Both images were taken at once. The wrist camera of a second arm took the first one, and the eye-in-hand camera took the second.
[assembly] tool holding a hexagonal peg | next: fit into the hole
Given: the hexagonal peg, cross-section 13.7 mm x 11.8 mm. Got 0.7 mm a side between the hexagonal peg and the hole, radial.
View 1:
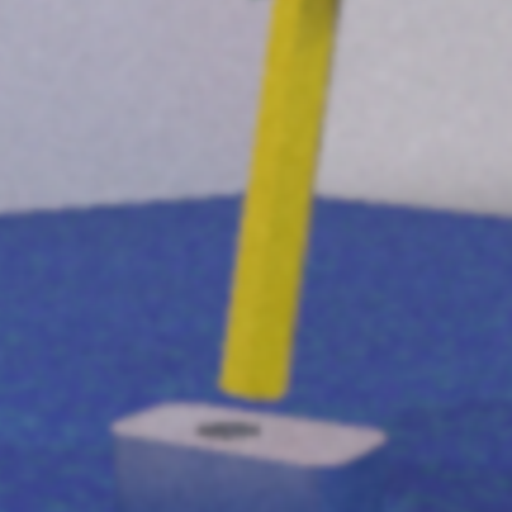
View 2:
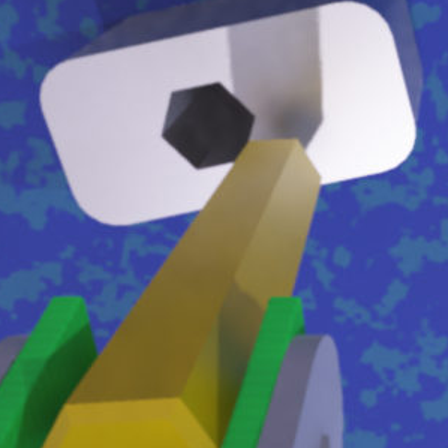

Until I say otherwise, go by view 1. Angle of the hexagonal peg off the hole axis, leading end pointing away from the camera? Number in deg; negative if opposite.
-3

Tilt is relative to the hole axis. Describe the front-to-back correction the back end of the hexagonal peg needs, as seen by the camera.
Leaning toward the camera

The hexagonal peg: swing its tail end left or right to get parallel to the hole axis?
Left

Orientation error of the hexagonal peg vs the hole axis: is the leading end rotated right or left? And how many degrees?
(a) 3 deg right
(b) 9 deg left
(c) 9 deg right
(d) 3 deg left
b

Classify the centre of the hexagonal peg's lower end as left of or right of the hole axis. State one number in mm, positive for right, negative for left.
5.1

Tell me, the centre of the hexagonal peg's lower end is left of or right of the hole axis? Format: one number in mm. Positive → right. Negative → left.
5.1

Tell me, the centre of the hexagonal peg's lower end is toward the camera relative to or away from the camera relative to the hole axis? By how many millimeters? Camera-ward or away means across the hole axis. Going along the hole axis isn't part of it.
Toward, 11.8 mm

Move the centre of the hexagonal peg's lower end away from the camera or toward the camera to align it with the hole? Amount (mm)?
Away, 11.8 mm

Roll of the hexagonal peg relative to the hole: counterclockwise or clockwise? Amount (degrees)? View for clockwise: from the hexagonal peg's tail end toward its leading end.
Clockwise, 11 deg
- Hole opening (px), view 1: x=228, y=430
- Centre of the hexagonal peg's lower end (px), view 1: x=252, y=394
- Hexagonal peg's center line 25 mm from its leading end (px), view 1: x=270, y=268
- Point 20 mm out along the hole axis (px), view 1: x=226, y=335
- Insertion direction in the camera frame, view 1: [0.03, 0.97, 0.22]
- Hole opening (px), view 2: x=208, y=126
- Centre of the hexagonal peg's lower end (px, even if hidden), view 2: x=276, y=177
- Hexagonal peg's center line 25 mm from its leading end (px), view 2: x=257, y=217
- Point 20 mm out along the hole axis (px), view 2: x=175, y=168
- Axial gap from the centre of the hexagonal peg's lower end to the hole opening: 10.5 mm
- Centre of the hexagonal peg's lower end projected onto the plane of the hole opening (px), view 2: x=287, y=155
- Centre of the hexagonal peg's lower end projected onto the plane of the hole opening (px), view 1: x=253, y=445
